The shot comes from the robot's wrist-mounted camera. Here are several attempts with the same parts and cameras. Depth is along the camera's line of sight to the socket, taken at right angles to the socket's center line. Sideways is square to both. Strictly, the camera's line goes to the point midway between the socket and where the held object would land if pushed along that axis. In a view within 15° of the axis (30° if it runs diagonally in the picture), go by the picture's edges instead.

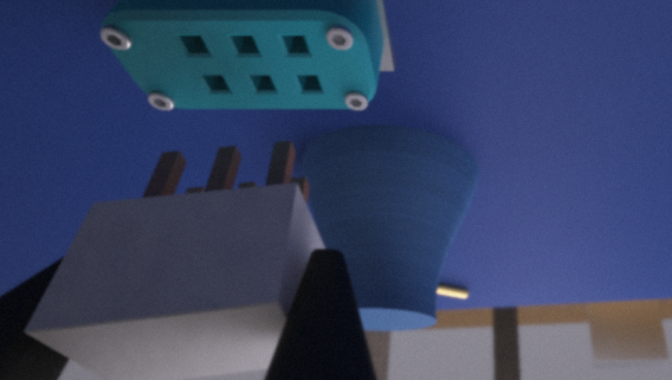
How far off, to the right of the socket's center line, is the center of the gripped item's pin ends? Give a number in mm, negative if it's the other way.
+5.9
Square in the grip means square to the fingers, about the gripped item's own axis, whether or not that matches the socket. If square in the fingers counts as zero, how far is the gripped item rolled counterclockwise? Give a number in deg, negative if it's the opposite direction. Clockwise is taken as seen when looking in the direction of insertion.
0
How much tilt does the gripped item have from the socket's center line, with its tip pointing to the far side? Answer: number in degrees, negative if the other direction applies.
+8
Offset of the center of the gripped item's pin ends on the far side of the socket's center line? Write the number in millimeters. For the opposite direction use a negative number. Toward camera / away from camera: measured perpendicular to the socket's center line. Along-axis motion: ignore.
+9.4

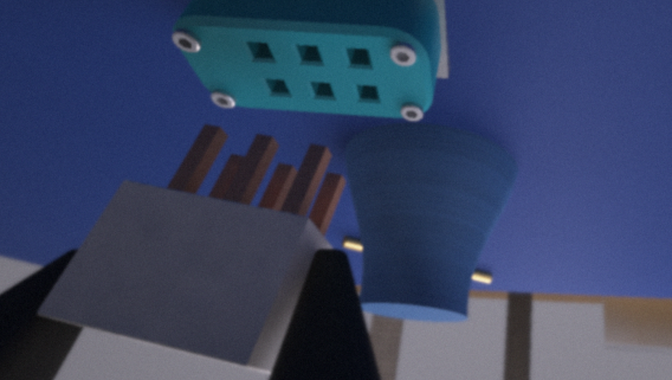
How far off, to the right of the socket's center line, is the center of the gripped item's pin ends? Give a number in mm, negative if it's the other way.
-0.9
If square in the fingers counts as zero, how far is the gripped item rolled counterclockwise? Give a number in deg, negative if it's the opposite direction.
+1
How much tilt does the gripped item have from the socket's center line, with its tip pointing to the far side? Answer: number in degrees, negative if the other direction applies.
-8
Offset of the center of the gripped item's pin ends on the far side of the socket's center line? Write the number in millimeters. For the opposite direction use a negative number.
+2.5

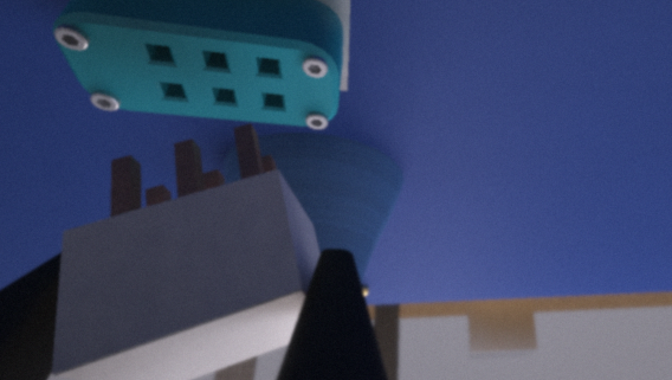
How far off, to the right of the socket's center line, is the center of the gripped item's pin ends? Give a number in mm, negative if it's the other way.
+1.7
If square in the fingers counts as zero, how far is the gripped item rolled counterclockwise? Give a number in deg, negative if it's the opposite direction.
-1
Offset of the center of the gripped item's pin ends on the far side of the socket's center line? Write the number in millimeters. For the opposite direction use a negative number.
+1.1

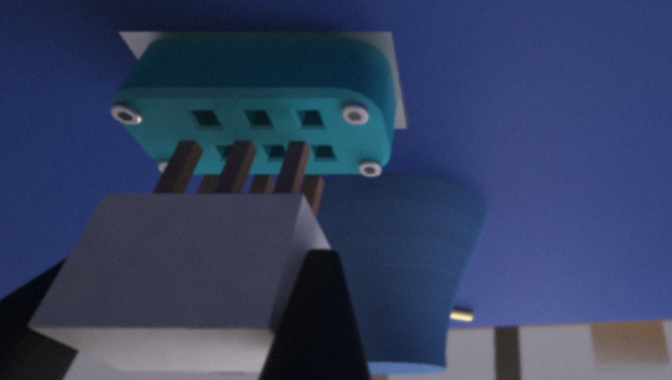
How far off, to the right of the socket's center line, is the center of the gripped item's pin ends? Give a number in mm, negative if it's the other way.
-0.2
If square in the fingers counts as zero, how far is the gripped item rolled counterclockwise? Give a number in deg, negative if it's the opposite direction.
0
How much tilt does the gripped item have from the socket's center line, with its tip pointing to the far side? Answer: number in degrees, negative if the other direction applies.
0

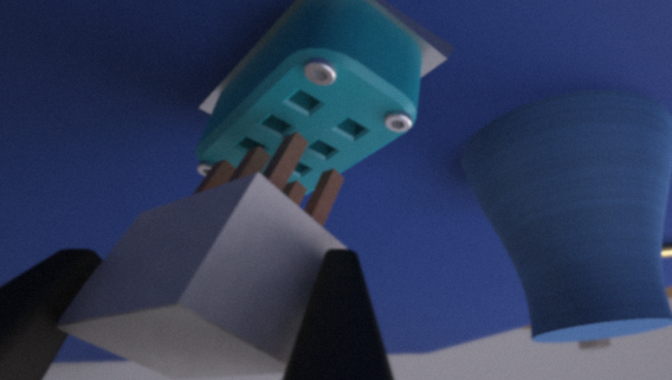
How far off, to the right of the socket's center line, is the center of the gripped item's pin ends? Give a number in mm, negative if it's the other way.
-2.4
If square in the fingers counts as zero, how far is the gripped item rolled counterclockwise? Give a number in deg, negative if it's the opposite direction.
+29
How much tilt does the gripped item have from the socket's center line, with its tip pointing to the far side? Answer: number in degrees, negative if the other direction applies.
+5
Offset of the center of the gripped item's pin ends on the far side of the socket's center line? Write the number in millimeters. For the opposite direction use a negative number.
+4.9

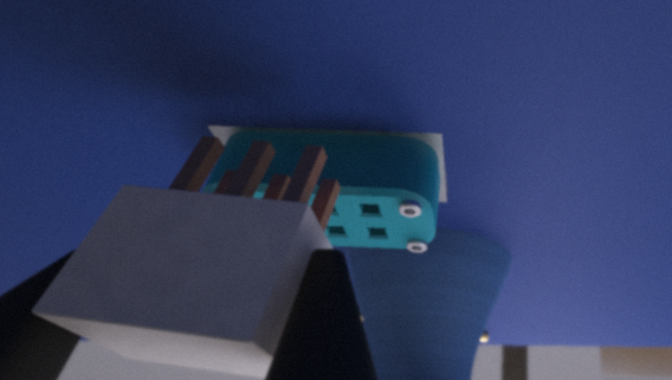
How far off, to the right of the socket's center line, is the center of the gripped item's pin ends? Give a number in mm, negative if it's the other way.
-16.8
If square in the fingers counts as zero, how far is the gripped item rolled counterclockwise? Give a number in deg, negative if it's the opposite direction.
+2
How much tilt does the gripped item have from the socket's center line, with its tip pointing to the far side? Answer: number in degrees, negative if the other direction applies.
-2
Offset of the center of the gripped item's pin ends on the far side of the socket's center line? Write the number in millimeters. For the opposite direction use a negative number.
-21.8
